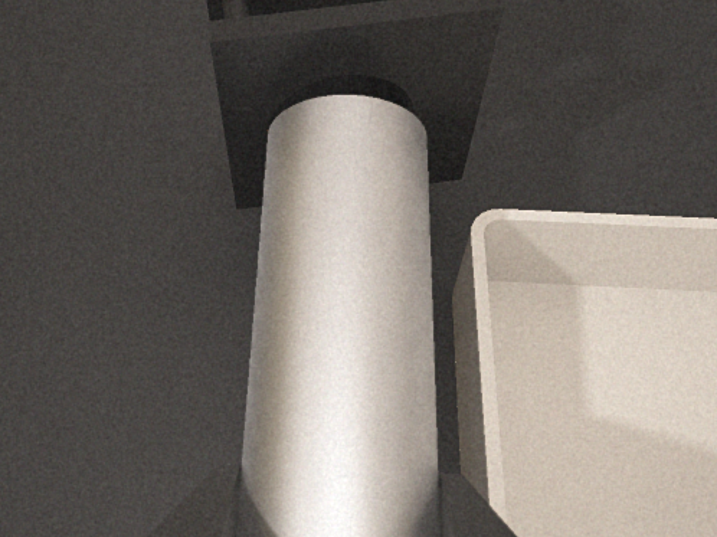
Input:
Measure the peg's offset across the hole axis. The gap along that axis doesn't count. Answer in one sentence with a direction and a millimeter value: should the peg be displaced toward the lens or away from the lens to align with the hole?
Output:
It should be displaced 5.3 mm away from the lens.

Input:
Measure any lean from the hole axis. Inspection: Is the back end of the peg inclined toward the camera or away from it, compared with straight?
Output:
The back end is inclined 5° away from the camera.

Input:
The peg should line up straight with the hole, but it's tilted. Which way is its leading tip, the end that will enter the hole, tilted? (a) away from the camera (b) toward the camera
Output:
b

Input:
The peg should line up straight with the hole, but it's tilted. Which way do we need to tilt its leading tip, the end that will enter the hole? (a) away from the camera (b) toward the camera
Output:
a

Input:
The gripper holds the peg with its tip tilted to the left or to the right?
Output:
The tip is tilted to the right.

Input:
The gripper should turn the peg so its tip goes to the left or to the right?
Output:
So the tip goes to the left.
